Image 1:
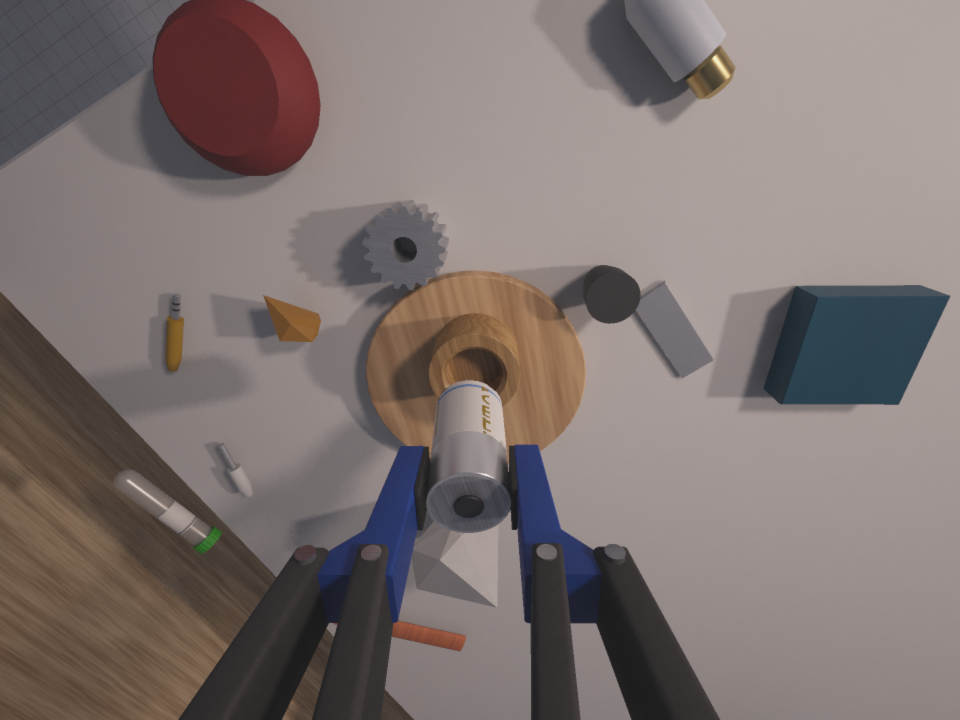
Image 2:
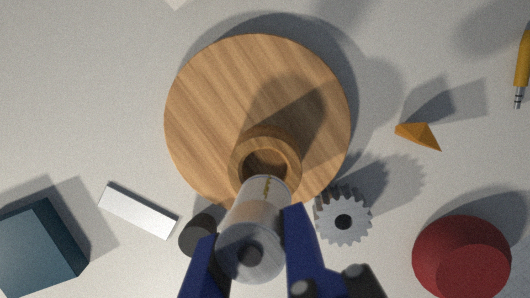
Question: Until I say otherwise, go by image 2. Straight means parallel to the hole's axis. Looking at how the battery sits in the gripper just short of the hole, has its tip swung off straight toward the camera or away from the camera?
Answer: Its tip has swung 2° away from the camera.
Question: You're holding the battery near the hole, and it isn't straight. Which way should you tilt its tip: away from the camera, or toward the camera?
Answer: toward
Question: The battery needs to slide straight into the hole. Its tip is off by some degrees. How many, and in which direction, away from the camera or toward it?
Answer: 2 degrees, away from the camera.
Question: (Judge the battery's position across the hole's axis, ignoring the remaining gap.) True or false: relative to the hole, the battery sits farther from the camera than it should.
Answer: True
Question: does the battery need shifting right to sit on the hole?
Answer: no
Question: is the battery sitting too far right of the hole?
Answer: yes
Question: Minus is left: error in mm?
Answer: 2.0 mm
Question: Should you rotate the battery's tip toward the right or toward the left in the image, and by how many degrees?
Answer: Toward the left, 3°
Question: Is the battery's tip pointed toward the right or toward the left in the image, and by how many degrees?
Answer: Toward the right, 3°
